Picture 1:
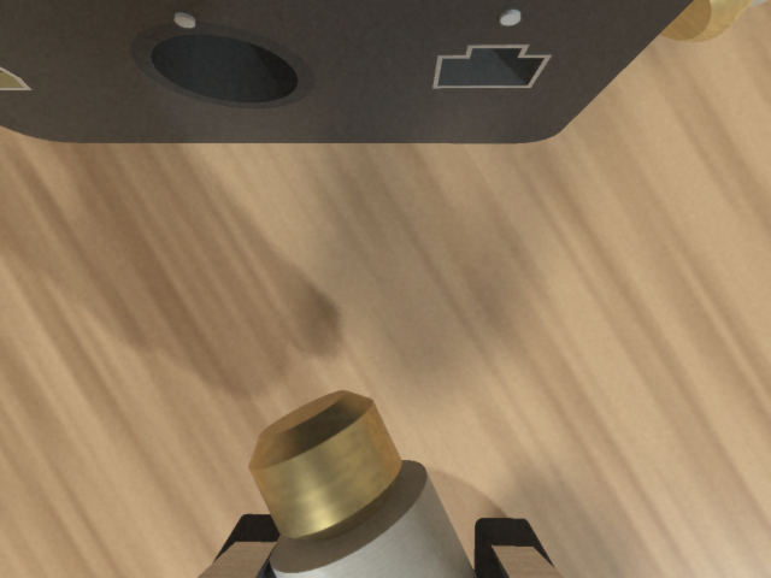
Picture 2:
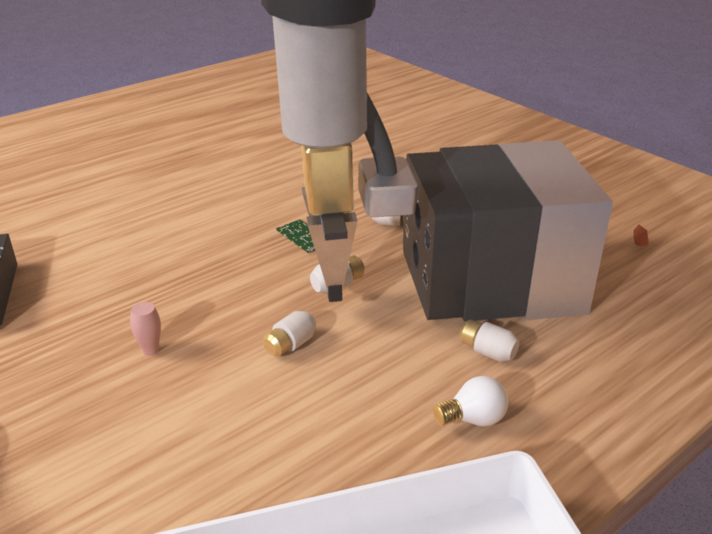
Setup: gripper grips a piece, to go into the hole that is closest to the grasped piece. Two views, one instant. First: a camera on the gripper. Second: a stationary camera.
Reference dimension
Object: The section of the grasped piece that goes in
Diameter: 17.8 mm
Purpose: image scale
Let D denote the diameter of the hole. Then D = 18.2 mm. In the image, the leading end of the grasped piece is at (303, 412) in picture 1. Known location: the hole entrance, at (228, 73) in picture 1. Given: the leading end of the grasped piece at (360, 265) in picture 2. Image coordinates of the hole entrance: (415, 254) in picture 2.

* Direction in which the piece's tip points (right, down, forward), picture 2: [0.83, -0.31, 0.47]

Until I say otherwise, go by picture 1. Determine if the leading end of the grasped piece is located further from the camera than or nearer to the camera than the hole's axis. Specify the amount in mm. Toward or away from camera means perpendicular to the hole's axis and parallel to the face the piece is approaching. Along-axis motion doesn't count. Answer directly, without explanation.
Nearer, 4.0 mm

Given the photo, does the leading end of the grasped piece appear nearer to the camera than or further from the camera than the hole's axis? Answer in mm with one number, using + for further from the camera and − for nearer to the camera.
-4.0

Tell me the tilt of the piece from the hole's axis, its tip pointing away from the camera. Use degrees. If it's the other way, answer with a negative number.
8

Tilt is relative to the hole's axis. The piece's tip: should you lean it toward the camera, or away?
toward
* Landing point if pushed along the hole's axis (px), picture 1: (307, 70)
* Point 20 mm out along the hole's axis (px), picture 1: (227, 224)
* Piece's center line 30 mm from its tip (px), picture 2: (326, 278)
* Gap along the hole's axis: 44.7 mm
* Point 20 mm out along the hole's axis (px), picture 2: (390, 256)

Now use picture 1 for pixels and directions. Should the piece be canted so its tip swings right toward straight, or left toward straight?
Right

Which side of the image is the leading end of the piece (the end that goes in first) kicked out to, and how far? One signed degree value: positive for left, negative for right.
25°
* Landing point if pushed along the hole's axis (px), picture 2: (418, 260)
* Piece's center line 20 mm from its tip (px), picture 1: (369, 549)

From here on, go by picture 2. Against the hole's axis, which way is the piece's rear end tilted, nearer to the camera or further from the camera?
Nearer

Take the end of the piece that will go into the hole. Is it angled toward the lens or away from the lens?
Away from the lens

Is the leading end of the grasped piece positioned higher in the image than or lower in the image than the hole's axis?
Lower
